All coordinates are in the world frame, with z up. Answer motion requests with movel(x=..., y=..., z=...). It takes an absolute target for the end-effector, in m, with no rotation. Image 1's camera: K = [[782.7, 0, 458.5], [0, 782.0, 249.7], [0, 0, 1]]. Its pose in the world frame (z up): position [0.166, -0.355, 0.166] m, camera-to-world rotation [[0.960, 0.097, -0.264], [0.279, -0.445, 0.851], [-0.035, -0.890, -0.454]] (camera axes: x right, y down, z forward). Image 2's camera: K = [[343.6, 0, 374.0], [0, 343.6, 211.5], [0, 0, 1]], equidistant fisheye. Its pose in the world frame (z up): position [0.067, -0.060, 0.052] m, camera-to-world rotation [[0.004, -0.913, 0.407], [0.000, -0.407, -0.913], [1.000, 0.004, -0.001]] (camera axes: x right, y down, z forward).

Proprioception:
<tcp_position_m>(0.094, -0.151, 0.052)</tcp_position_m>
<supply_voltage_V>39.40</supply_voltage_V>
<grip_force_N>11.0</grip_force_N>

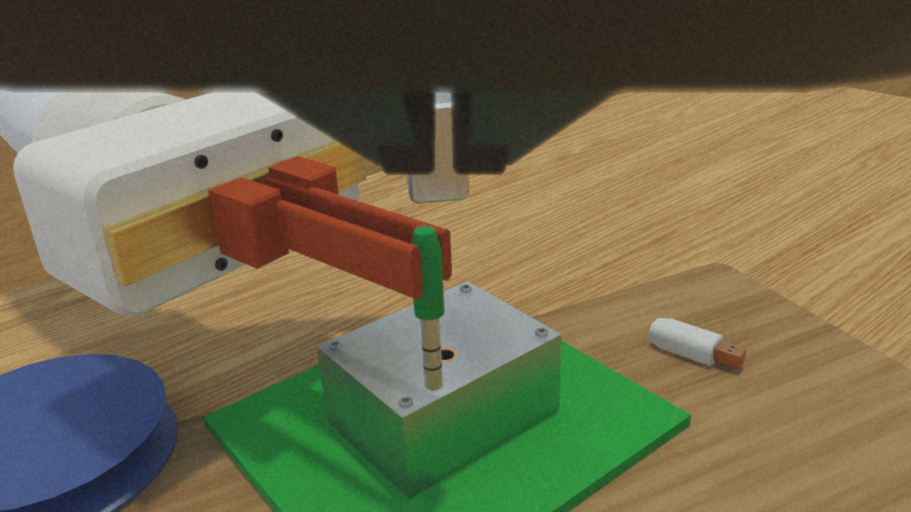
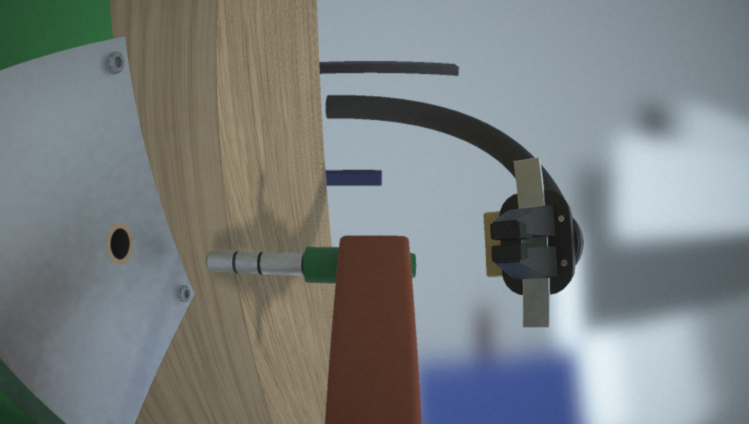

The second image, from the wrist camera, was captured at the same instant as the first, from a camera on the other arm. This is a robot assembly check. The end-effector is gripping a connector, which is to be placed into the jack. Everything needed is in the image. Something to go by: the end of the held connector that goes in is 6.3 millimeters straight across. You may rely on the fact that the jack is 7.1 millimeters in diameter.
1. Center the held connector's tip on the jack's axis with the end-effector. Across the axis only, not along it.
movel(x=0.088, y=-0.120, z=0.052)
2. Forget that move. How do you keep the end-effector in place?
movel(x=0.094, y=-0.151, z=0.052)
